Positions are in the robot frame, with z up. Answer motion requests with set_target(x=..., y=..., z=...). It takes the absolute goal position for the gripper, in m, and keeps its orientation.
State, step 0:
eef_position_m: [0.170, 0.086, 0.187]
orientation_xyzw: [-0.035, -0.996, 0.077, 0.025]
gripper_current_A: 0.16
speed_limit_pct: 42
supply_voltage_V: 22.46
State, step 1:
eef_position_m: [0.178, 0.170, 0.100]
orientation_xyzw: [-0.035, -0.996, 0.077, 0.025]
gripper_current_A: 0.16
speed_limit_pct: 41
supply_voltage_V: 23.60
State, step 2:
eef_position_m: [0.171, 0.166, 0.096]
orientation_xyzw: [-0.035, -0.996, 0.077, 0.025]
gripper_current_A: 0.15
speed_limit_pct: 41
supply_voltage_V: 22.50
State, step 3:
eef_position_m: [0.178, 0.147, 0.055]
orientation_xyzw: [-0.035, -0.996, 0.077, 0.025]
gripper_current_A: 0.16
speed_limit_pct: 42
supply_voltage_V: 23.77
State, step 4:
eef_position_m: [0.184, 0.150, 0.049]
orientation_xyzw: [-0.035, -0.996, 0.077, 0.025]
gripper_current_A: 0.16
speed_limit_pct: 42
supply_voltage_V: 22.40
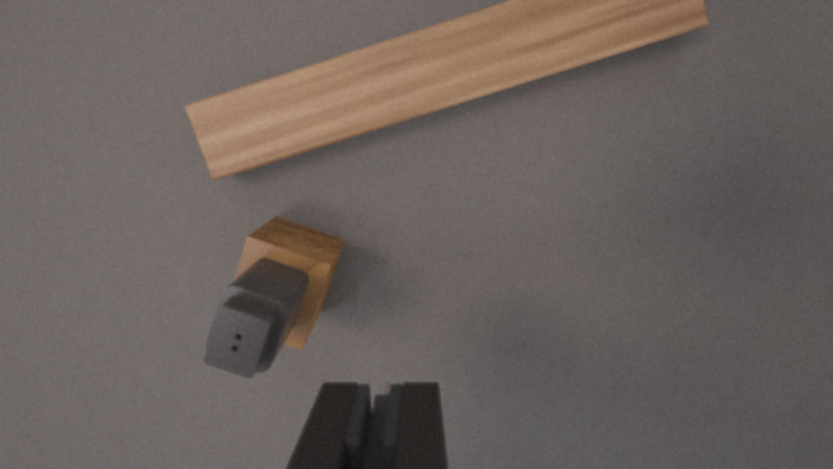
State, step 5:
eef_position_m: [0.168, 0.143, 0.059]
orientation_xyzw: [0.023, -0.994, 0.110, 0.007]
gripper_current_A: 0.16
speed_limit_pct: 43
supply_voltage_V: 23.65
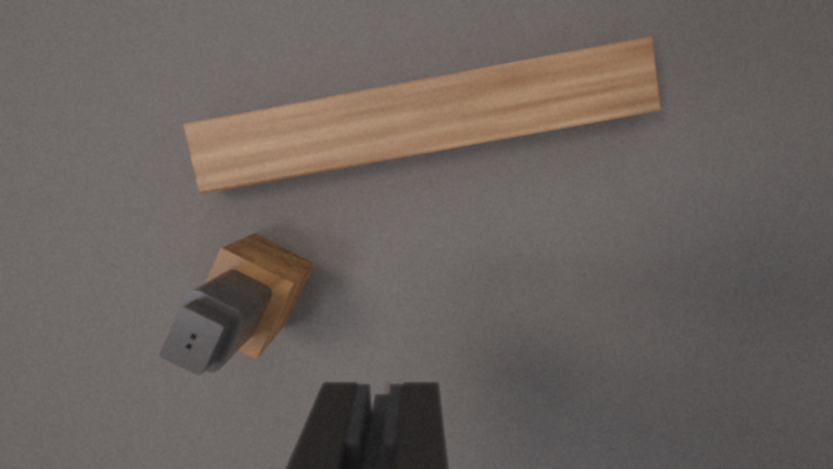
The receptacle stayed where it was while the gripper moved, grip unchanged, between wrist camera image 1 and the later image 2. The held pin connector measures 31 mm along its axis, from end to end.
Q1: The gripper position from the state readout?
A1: [0.168, 0.143, 0.059]
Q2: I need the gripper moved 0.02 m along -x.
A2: set_target(x=0.148, y=0.143, z=0.059)
